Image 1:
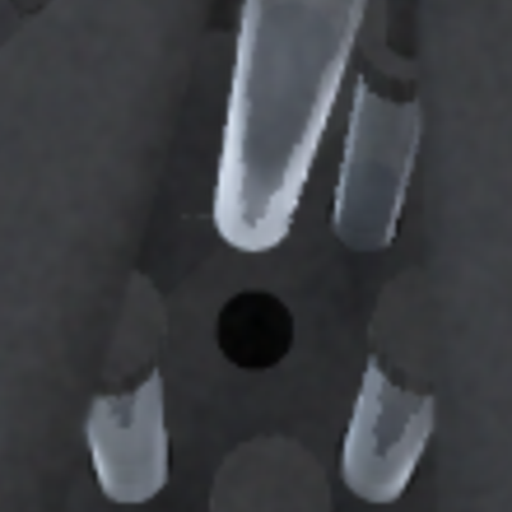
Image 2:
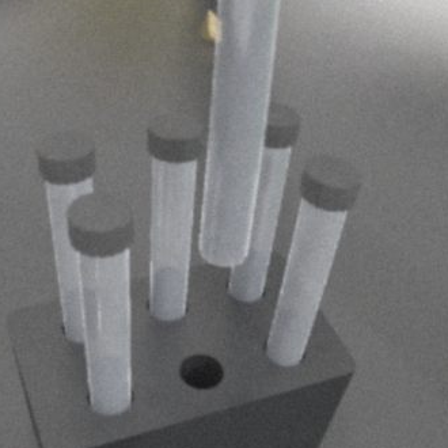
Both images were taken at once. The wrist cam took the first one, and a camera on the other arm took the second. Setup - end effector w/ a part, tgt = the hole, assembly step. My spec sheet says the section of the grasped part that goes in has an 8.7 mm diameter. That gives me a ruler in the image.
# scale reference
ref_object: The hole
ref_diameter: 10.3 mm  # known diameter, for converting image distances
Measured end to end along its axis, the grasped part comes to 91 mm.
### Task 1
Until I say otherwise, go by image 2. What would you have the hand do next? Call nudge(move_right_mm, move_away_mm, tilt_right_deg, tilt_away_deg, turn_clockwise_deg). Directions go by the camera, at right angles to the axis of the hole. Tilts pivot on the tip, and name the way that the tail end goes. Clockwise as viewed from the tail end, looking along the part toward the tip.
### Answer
nudge(-0.9, 1.3, 0, -8, 0)
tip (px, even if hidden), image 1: (252,212)
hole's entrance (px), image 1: (254,329)
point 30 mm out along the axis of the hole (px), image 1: (262,243)
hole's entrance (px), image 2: (201,371)
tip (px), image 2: (222,254)
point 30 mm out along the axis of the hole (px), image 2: (214,274)
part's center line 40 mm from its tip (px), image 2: (245,37)
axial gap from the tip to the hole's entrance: 3.64 cm
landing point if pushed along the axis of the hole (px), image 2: (204,376)
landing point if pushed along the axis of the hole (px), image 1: (245,321)
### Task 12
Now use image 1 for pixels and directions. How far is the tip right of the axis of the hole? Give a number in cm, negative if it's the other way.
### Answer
-0.13
